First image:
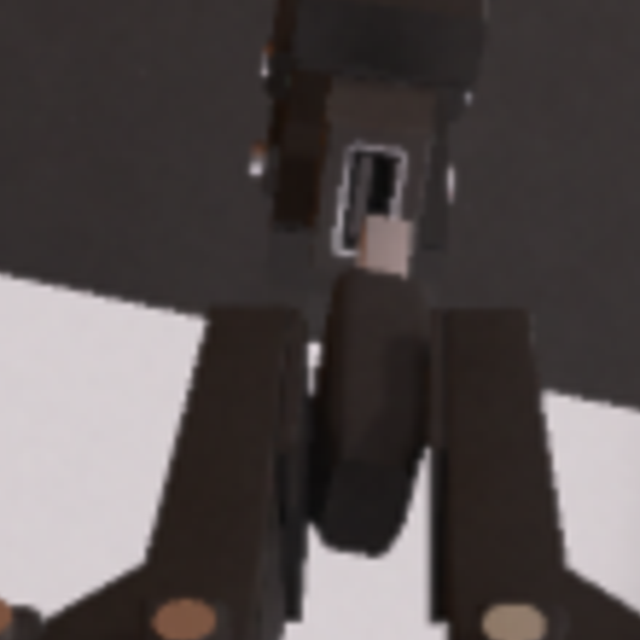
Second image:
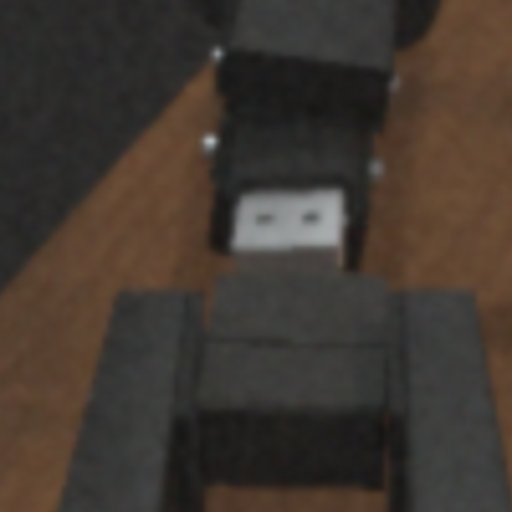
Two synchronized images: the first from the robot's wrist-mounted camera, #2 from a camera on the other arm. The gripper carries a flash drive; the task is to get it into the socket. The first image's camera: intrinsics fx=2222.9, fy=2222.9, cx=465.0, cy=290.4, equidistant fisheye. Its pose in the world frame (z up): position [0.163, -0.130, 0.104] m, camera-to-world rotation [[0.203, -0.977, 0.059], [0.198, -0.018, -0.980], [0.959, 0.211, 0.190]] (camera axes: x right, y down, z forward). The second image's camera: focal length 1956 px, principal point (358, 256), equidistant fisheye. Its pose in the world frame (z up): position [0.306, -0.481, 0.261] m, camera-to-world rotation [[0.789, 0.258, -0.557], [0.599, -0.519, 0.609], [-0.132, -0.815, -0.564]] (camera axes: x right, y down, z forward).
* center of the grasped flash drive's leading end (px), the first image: (376, 265)
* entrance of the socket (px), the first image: (369, 202)
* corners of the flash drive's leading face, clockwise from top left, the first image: (366, 211), (410, 220), (386, 317), (343, 309)
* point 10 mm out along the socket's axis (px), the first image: (366, 254)
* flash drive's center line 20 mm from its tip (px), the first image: (370, 381)
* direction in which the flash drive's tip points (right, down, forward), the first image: [0.00, -0.55, 0.84]
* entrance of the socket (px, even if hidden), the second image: (303, 313)
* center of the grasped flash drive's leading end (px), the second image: (286, 262)
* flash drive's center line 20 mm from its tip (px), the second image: (296, 172)
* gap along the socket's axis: 8.4 mm
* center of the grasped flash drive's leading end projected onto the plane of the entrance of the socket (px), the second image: (282, 303)
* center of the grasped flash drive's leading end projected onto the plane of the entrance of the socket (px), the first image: (378, 222)
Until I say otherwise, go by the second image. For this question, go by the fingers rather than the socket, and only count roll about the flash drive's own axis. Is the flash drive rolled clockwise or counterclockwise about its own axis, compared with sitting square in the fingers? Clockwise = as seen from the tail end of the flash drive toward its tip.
clockwise
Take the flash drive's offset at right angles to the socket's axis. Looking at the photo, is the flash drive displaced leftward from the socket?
Yes
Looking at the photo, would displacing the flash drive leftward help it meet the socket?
No
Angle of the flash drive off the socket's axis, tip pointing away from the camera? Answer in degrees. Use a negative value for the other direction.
0
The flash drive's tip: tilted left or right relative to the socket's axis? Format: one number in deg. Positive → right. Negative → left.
0
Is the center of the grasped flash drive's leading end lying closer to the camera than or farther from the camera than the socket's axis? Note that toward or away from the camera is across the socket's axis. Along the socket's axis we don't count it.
closer
